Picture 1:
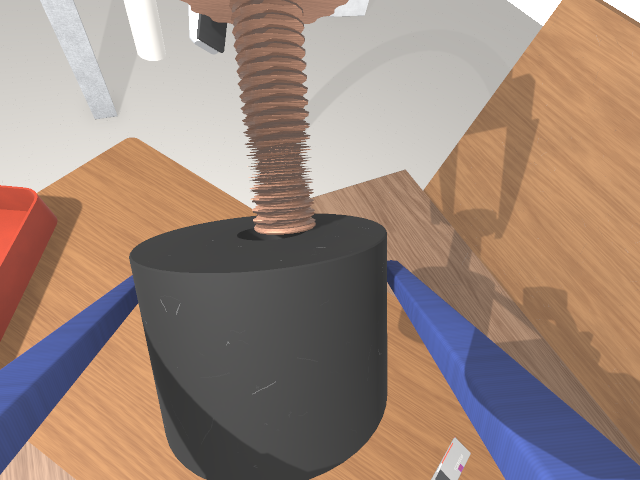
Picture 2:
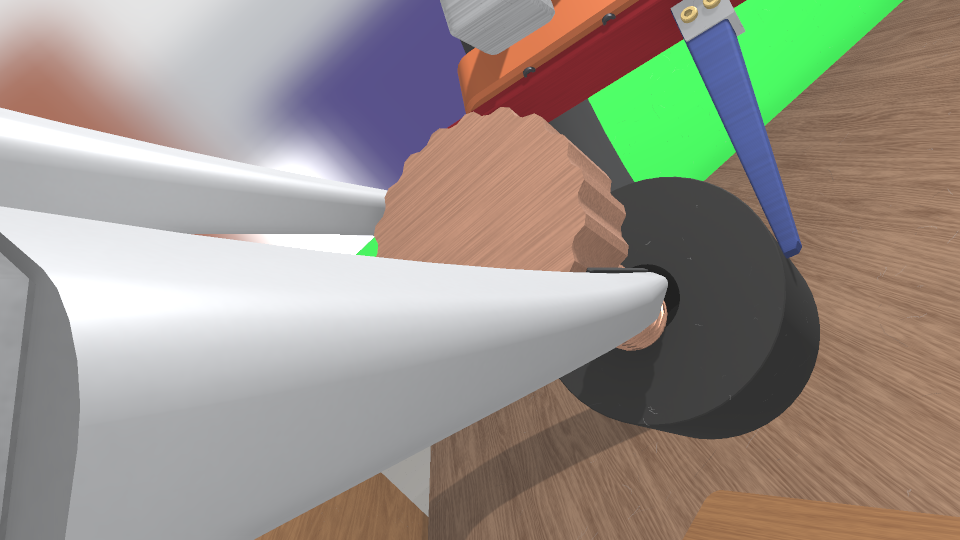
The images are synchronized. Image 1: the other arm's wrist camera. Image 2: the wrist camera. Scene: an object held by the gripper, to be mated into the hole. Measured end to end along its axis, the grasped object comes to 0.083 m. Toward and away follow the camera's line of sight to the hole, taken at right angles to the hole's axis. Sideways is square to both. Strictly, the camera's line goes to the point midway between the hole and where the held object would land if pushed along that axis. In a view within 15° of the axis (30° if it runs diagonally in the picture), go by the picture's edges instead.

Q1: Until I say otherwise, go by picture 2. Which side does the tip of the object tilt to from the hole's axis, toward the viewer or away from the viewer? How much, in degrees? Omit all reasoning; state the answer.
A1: 0°
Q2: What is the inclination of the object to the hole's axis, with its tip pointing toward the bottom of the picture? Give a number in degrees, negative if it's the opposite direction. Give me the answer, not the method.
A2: 0
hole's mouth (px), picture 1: (272, 231)
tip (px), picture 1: (285, 228)
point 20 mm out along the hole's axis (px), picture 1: (266, 164)
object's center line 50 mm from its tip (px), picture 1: (270, 52)
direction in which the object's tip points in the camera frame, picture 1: [0.05, 0.97, 0.24]
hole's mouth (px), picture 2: (643, 299)
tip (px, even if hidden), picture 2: (634, 317)
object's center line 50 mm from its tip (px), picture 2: (552, 271)
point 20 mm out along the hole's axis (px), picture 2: (615, 282)
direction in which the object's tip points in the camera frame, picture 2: [0.55, 0.26, 0.79]
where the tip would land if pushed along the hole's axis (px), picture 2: (634, 317)
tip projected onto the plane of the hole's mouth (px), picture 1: (285, 228)
